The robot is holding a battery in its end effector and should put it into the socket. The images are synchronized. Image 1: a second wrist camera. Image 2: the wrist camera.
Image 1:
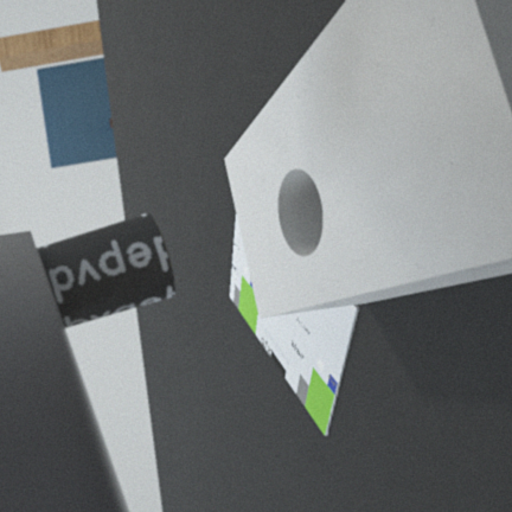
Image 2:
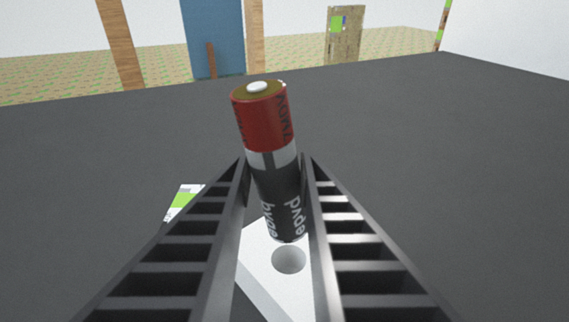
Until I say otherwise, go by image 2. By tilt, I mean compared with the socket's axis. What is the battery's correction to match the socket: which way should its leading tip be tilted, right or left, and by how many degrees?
Left, 9.1 degrees

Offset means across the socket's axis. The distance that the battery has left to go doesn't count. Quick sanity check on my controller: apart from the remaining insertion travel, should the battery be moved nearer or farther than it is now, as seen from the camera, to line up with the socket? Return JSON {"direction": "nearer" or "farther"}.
{"direction": "farther"}

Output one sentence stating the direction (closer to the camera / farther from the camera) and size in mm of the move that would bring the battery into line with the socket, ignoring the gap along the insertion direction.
Move it 8.2 mm farther from the camera.
